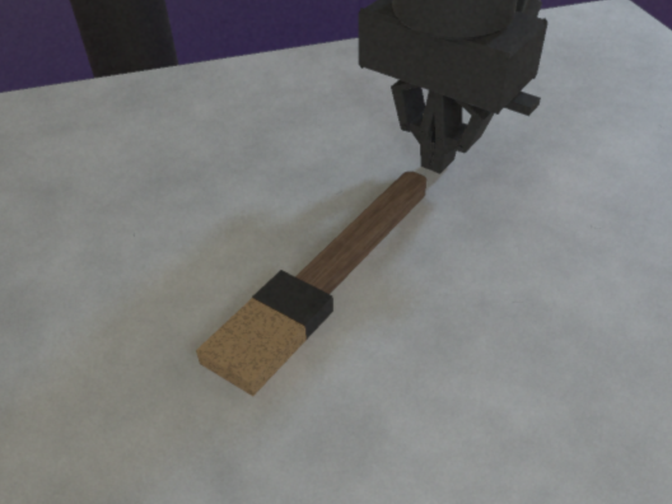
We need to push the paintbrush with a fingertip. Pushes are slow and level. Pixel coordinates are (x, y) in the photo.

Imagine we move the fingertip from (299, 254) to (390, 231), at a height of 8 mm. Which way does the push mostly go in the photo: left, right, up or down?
right

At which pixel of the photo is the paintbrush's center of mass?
(317, 280)

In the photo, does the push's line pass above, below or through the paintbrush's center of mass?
Above it

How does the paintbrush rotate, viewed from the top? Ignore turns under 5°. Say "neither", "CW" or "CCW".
CW
